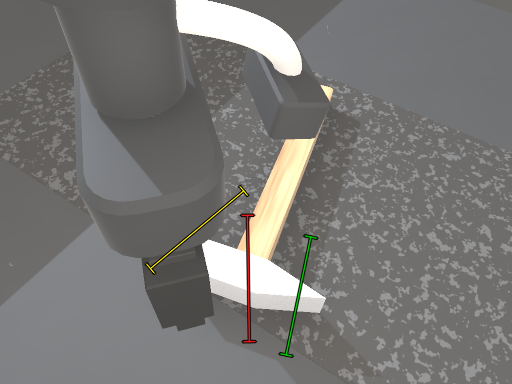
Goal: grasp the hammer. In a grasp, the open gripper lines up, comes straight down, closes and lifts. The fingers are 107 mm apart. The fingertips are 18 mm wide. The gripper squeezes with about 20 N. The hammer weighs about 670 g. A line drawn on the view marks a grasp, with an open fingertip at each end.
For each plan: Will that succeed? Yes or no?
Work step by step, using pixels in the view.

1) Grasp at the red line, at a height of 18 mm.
Open fingertips: (247, 215) and (249, 341)
Way in: a finger hits the hammer at (253, 213).
Answer: No
